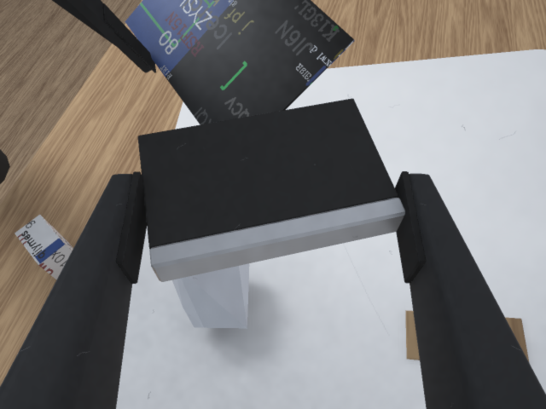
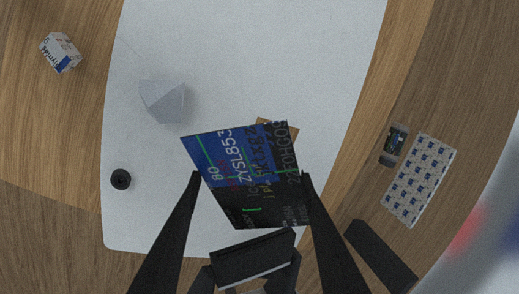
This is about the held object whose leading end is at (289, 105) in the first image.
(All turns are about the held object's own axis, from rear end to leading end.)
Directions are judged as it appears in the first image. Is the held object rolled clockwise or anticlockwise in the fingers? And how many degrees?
anticlockwise, 7 deg
